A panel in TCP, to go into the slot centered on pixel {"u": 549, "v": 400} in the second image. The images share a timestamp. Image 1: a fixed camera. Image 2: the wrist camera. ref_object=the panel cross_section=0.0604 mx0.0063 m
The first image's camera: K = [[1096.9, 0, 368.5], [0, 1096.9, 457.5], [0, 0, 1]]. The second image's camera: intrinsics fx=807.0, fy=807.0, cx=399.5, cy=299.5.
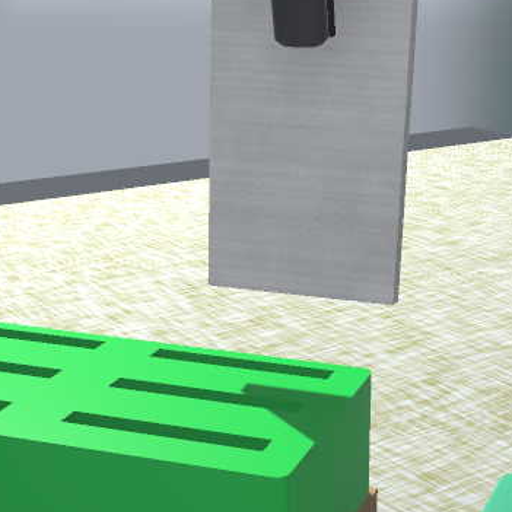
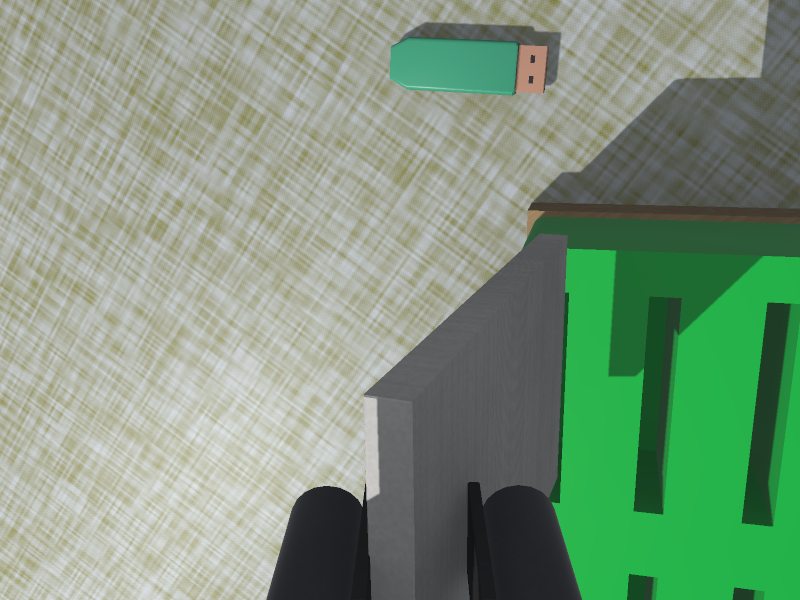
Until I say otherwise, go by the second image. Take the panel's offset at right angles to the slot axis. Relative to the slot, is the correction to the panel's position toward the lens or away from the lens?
Away from the lens
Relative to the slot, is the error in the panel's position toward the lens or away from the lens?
Toward the lens
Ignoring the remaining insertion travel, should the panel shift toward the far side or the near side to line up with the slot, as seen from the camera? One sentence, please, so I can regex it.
It should shift toward the far side.
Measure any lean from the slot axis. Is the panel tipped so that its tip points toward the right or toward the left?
Its tip points toward the right.
